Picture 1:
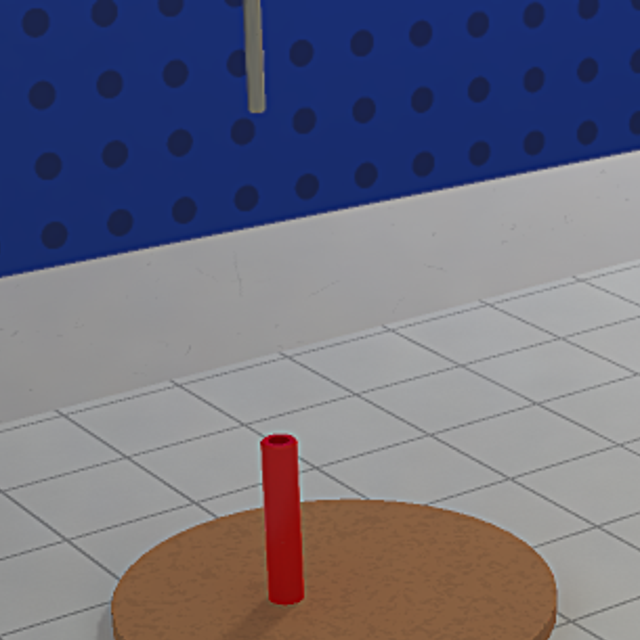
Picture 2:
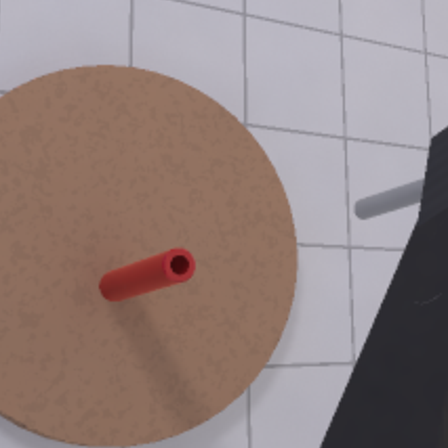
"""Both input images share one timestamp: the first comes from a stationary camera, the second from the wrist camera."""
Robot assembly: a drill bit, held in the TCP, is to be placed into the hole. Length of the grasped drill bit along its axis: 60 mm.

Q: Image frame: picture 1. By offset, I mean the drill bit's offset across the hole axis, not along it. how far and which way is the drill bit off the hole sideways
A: 1.1 mm left
